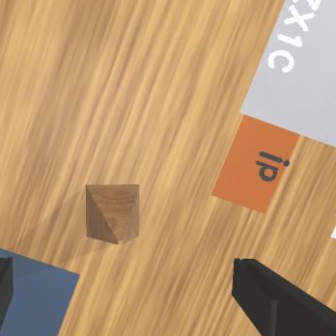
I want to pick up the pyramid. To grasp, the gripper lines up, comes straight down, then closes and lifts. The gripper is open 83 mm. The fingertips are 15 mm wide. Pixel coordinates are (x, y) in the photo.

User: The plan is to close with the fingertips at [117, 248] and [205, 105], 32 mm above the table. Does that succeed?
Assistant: No.
